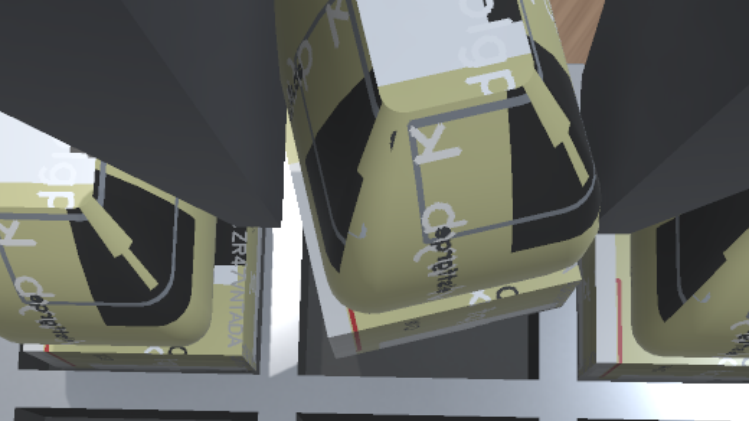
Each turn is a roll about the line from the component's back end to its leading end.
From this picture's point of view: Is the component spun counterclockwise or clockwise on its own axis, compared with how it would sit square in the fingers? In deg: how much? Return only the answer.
Counterclockwise, 14°
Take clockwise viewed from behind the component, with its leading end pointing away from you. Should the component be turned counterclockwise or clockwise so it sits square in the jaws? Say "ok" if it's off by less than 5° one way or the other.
Clockwise
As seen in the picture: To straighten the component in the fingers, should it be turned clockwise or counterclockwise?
Clockwise
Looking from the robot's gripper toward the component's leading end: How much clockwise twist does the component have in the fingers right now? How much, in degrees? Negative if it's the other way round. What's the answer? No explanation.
-14
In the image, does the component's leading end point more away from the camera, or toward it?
Away
